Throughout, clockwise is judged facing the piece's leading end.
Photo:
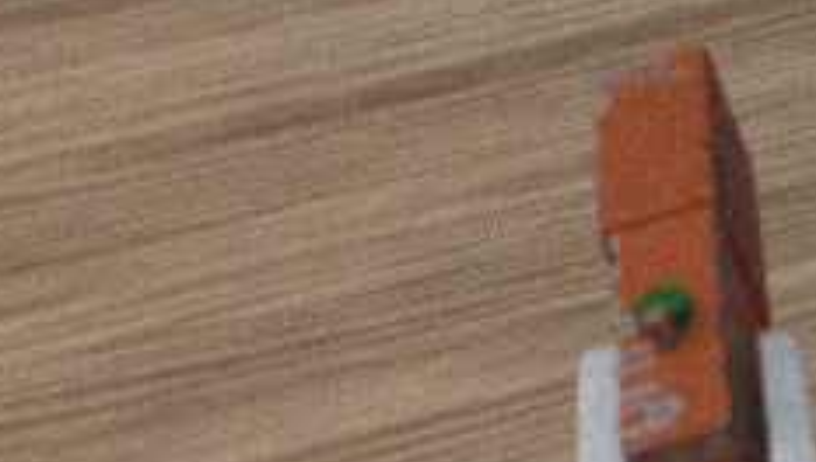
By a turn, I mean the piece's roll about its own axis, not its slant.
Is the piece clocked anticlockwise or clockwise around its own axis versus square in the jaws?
Clockwise
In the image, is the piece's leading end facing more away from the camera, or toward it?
Away
